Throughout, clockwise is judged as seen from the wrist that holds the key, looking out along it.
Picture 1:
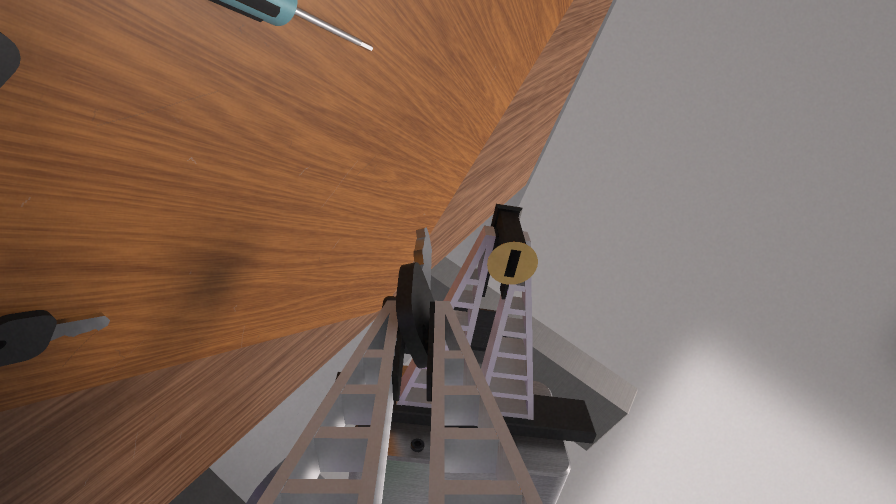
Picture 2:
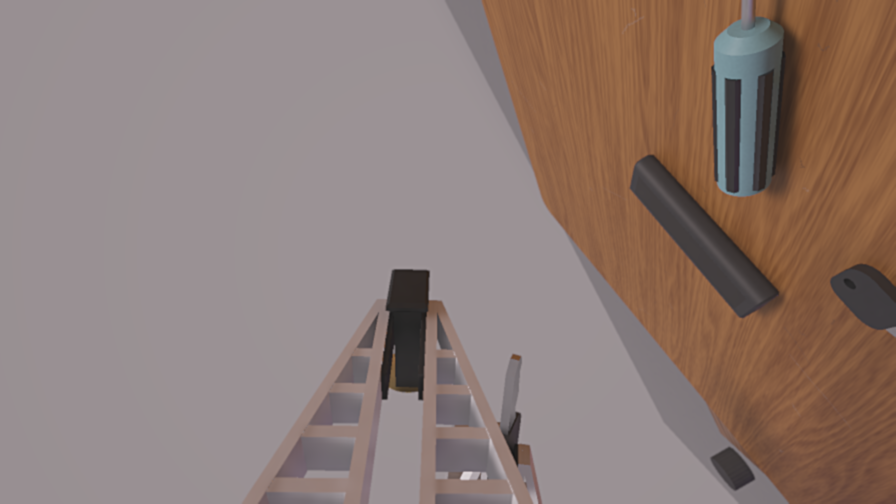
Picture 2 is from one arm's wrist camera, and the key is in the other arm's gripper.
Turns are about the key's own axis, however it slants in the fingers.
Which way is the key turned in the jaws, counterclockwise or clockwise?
counterclockwise

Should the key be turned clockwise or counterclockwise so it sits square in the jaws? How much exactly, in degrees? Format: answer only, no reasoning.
clockwise, 15 degrees
